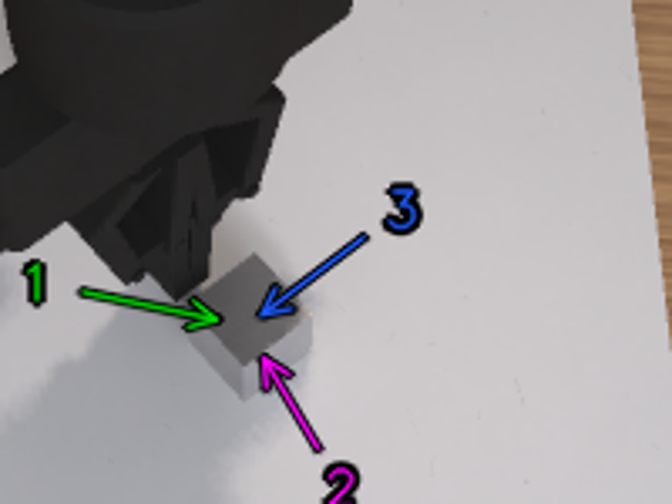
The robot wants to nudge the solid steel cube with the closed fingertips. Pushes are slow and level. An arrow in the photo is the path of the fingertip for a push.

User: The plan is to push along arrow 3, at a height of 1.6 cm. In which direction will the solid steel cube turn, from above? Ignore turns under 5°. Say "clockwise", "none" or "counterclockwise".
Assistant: none
